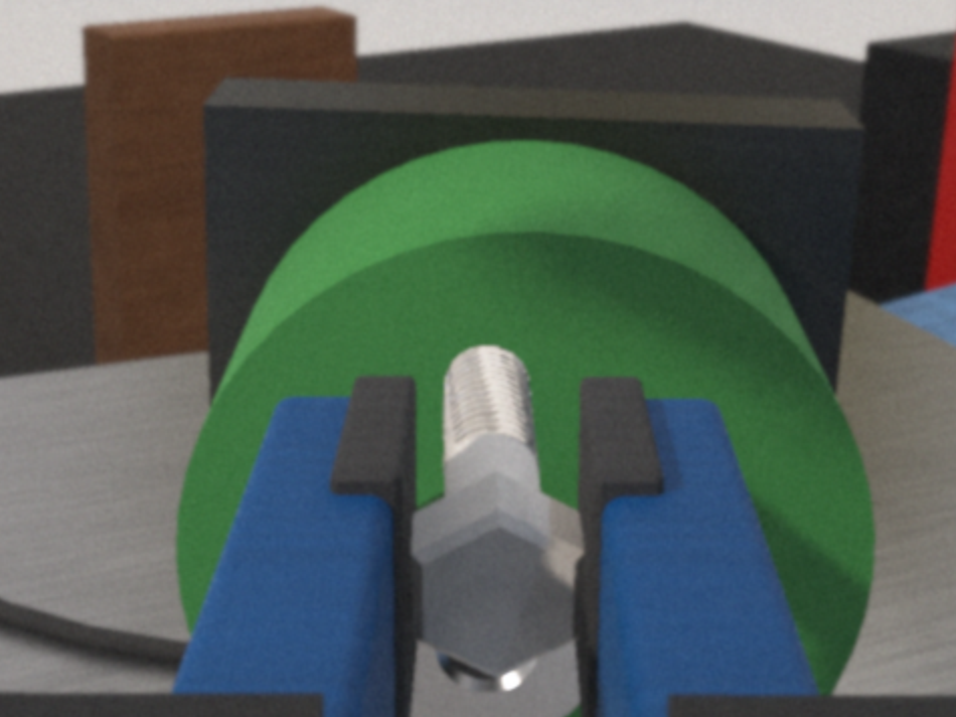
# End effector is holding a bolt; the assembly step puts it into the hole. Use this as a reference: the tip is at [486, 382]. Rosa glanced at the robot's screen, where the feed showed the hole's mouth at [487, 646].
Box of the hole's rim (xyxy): [443, 608, 530, 684]
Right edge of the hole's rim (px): [530, 647]
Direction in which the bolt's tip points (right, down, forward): [-0.04, -0.36, 0.93]
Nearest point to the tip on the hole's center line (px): [487, 649]
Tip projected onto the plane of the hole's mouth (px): [486, 381]
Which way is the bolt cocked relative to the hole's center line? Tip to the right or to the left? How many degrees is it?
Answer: 2° left
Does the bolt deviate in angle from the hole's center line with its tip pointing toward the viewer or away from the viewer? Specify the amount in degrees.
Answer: 3° toward
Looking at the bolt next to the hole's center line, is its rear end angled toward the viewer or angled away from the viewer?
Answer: Away
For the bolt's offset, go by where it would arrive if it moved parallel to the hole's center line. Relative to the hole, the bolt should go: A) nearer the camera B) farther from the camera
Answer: B
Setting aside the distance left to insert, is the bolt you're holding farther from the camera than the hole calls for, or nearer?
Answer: Nearer
